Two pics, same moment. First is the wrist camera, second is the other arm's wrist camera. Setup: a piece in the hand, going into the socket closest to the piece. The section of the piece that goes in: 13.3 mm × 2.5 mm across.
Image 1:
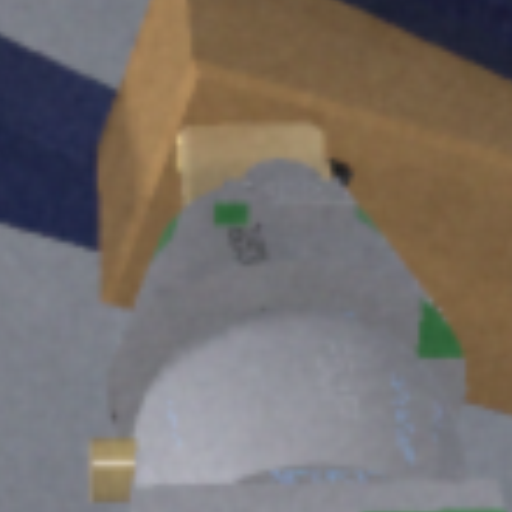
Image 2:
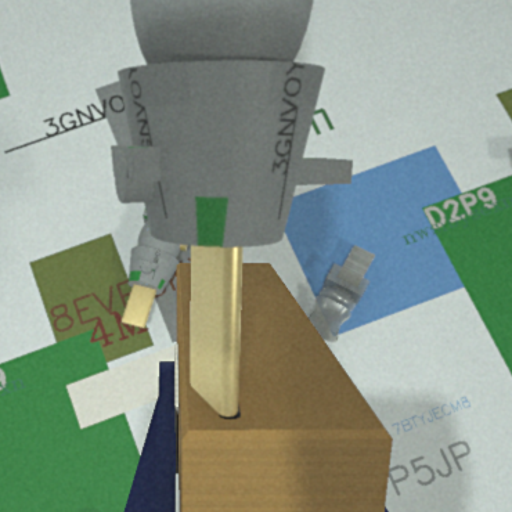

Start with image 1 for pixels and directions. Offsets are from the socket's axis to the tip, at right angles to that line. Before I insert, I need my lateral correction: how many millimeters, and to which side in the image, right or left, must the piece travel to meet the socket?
2.6 mm, right
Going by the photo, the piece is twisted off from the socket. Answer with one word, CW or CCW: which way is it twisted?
CCW
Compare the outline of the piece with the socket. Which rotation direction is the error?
Counterclockwise
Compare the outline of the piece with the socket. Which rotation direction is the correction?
Clockwise
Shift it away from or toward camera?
Away
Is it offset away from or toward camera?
Toward
